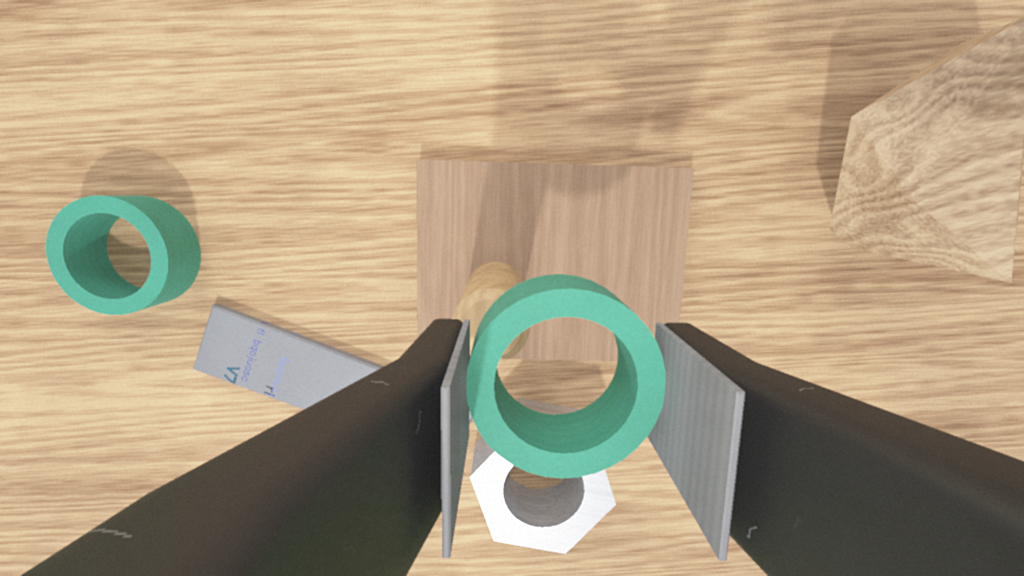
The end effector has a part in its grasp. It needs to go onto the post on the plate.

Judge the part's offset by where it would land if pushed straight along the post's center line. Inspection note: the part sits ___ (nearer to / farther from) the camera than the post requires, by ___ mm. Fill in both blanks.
Farther from, 5.1 mm
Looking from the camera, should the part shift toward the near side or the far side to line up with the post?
Near side
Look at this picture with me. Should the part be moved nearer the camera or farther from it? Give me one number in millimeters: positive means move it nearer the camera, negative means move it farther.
+5.1 mm
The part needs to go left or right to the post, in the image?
Left
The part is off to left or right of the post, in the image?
Right
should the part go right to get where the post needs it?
no
